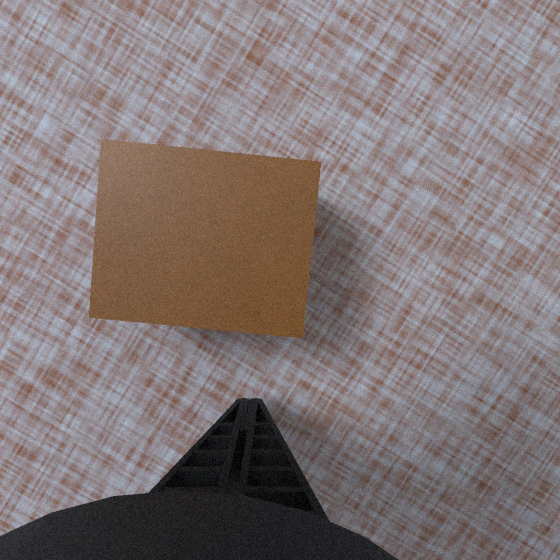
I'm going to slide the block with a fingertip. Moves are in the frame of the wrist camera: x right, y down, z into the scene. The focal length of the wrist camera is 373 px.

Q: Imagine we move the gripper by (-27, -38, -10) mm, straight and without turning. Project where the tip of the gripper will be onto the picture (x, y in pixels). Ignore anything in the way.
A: (170, 323)

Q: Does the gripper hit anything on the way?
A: Yes.
